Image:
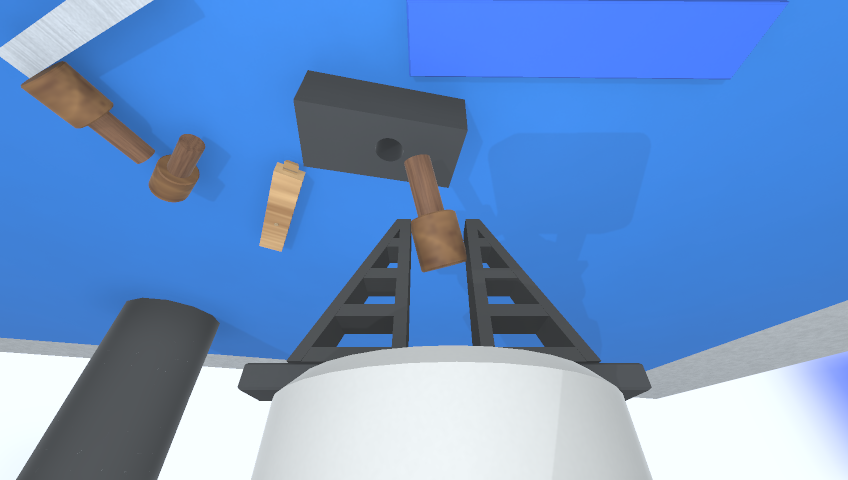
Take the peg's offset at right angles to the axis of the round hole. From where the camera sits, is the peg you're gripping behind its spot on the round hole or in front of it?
In front
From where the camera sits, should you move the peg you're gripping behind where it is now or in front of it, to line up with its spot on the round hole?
Behind
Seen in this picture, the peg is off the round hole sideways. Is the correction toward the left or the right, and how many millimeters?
Toward the left, 10.3 mm
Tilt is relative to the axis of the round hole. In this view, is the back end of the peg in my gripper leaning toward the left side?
No
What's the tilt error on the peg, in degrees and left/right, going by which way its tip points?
19.3° left
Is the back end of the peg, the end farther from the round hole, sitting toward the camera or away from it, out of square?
Away from it
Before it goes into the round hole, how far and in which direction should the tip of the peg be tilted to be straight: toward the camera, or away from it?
27.7° away from the camera
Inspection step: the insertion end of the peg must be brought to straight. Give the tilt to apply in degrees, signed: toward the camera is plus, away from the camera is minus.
-27.7°
